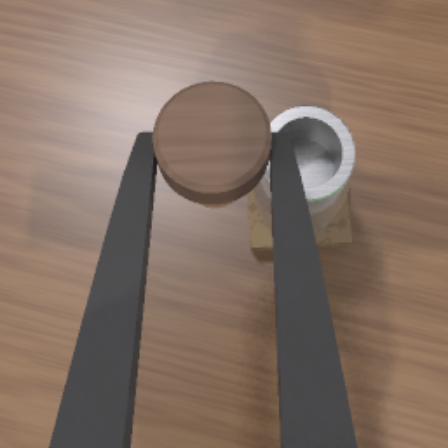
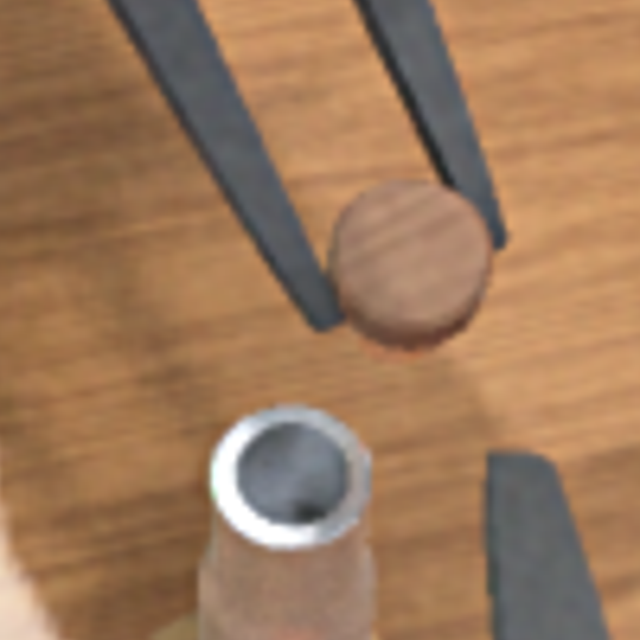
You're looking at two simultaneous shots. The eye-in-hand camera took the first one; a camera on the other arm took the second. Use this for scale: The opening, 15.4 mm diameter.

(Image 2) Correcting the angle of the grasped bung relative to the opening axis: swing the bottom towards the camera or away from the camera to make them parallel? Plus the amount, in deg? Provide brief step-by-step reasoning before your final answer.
Bottom at (394, 320)
20 mm back along its center line: (409, 261)
If it were straight, that would be at (402, 237)
The difference has a component of 21.6 px towards the camera
At about 6.76 px/mm, that's 21.6 / 6.76 = 3.2 mm
Its top leans asin(3.2 / 20) = 9° that way, so its bottom points away from the camera
So: towards, 9 degrees
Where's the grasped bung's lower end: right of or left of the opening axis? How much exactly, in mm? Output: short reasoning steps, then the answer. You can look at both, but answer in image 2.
Bottom at (394, 320), opening at (291, 474)
Gap along the axis ≈ 13.5 mm
Pushed straight in, it lands at (388, 371)
Its miss has a component of 89.5 px right
Scale that way ≈ 7.48 px/mm
Offset = 89.5 / 7.48 = 12.0 mm
So: right, 12.0 mm
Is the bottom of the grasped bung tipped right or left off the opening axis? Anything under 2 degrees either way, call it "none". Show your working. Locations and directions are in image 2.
Bottom at (394, 320)
20 mm back along its center line: (409, 261)
If it were straight, that would be at (402, 237)
The difference has a component of 8.5 px right
At about 8.04 px/mm, that's 8.5 / 8.04 = 1.1 mm
Its top leans asin(1.1 / 20) = 3° that way, so its bottom points left
So: left
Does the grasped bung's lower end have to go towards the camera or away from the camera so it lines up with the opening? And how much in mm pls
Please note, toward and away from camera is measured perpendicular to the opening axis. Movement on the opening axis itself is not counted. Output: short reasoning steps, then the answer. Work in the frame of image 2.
Bottom at (394, 320), opening at (291, 474)
Gap along the axis ≈ 13.5 mm
Pushed straight in, it lands at (388, 371)
Its miss has a component of 109.6 px away from the camera
Scale that way ≈ 6.6 px/mm
Offset = 109.6 / 6.6 = 16.6 mm
So: towards, 16.6 mm
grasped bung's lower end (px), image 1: (215, 177)
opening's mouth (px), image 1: (307, 151)
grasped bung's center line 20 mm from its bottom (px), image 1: (212, 140)
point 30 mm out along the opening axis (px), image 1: (315, 118)
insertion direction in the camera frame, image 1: [0.04, 0.35, 0.94]
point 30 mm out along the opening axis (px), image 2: (296, 359)
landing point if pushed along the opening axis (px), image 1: (219, 187)
